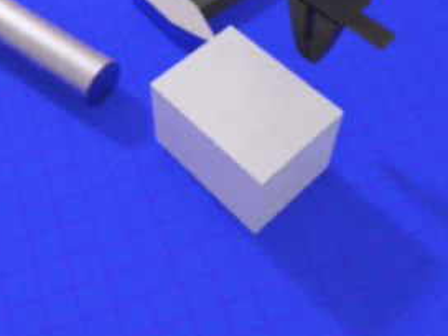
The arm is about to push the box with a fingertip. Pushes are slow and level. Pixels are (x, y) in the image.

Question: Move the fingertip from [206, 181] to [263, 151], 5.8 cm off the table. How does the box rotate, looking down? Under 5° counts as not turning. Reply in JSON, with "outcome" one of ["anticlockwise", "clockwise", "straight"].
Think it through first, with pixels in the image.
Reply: In the image, it goes mostly right.
The center of mass is at [242, 126]. Projected to the push's height, it's at [244, 104].
The push's line passes below the center of mass.
Pushing right, below the center of mass, turns it counterclockwise.
Answer: {"outcome": "anticlockwise"}
